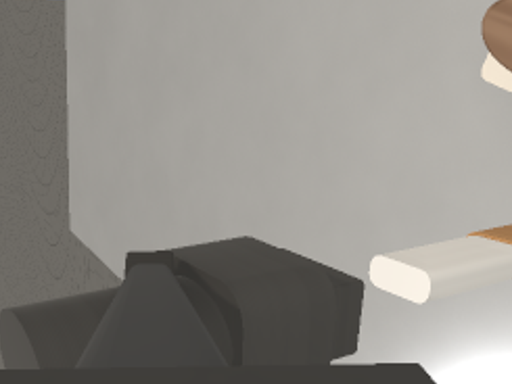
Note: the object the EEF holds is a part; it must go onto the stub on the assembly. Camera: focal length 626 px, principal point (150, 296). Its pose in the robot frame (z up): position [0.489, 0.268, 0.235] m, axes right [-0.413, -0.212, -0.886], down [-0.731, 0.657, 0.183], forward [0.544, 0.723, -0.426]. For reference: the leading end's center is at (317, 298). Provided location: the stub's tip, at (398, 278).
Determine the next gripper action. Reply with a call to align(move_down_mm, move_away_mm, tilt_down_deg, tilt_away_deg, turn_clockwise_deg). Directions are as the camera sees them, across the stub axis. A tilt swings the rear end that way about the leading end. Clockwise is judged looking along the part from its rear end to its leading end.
align(0.0, 0.0, 0, 0, 0)

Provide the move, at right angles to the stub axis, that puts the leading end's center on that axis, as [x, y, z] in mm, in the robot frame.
[0.0, 0.0, 0.0]

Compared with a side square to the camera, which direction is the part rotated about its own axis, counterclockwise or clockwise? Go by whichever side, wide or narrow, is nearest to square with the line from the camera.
Clockwise

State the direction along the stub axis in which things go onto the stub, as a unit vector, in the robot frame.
[0.00, 0.00, -1.00]

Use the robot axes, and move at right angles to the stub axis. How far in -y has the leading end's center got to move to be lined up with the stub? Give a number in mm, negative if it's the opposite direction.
0.0
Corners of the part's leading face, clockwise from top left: (281, 246), (366, 280), (357, 355), (277, 312)
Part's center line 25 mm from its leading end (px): (229, 318)
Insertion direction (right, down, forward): [0.89, -0.18, 0.43]
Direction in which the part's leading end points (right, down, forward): [0.89, -0.18, 0.43]
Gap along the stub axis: 26.9 mm
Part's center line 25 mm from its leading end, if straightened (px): (229, 318)
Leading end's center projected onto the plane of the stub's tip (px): (398, 278)
